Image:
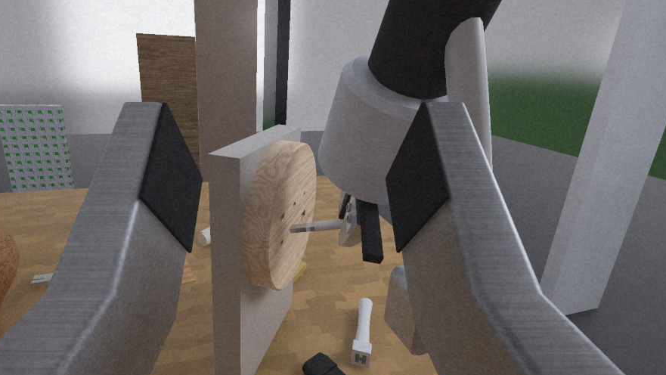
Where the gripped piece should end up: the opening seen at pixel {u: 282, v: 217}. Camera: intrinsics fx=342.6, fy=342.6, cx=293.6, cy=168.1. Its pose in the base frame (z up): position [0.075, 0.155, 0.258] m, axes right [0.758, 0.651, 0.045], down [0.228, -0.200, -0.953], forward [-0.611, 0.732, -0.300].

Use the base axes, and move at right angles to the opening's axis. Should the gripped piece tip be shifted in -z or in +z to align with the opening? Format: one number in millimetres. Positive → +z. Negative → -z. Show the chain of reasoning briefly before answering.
Move down in the image ≈ -6.7 mm, along [0.17, -0.43, -0.88]
Move away from the camera ≈ -3.5 mm, along [-0.33, 0.82, -0.47]
z: -6.7 × -0.88 + -3.5 × -0.47 = 7.5 mm
So: 7.5
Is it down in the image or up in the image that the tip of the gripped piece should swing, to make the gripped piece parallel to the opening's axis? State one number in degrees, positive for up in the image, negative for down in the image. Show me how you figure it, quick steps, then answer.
Tip at (291, 229)
30 mm back along its center line: (332, 224)
If it were straight, that would be at (331, 237)
The difference has a component of 12.2 px up in the image
At about 1.46 px/mm, that's 12.2 / 1.46 = 8.4 mm
Its back end leans asin(8.4 / 30) = 16° that way, so its tip points down in the image
So: 16
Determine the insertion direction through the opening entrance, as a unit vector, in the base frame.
[-0.93, -0.37, 0.00]
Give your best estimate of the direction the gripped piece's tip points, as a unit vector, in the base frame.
[-0.85, -0.47, -0.25]
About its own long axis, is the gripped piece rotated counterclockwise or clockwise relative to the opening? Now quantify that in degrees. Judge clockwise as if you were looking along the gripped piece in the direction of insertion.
Hard to tell from this view: somewhere between 24 degrees clockwise and 20 degrees counterclockwise. I'd look again from closer, or from another side.
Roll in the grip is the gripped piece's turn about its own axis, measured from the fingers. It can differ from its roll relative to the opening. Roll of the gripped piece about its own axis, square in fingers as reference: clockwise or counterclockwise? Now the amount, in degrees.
Can't tell exactly from this view: somewhere between 43 degrees clockwise and 2 degrees counterclockwise. I'd look again from closer, or from another side.
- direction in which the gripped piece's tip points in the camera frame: [-0.96, 0.14, 0.25]
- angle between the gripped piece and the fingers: 64 degrees
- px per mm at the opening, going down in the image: 1.4
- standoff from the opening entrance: 6.8 mm
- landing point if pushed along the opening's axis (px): (282, 227)
